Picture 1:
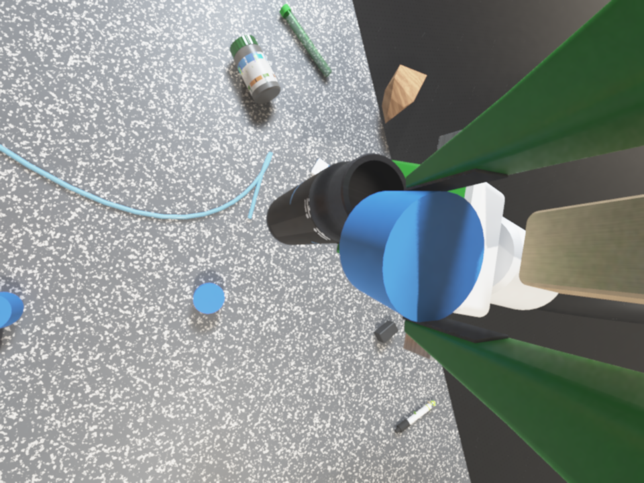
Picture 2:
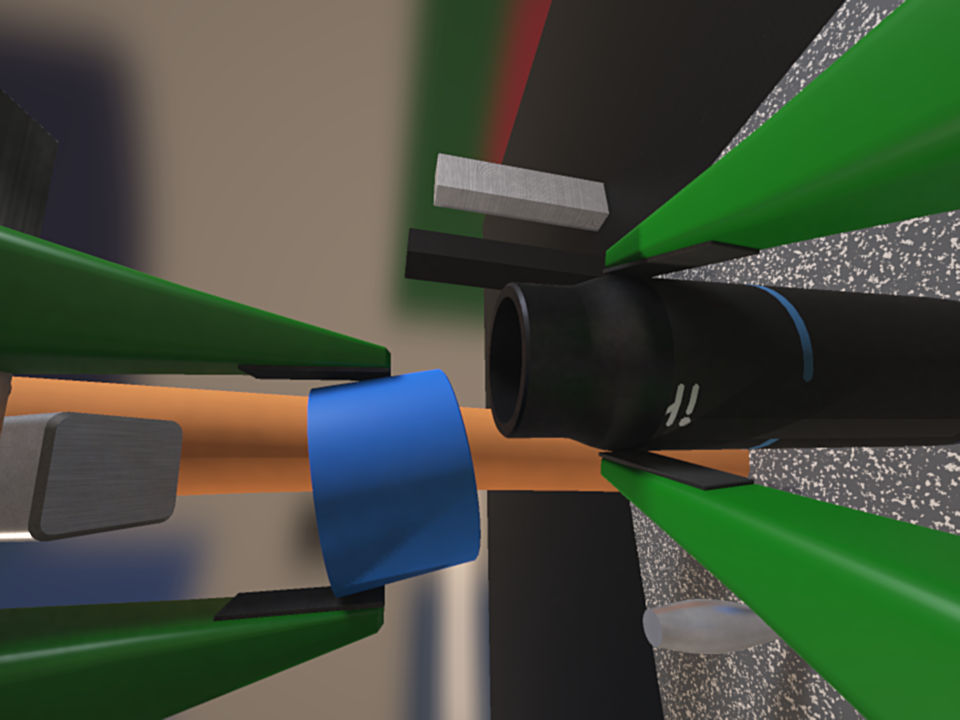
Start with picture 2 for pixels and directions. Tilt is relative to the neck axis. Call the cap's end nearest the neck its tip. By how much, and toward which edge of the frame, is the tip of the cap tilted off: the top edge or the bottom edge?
10° toward the top edge
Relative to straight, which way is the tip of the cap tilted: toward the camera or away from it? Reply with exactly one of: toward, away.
away
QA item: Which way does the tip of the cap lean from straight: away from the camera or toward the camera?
The tip leans 2° away from the camera.
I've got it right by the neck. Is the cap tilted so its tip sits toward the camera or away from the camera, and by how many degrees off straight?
Tip away from the camera, 2°
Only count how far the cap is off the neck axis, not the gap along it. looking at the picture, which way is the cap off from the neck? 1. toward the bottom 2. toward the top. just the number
1
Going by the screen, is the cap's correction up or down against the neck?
The correction is up on the screen.
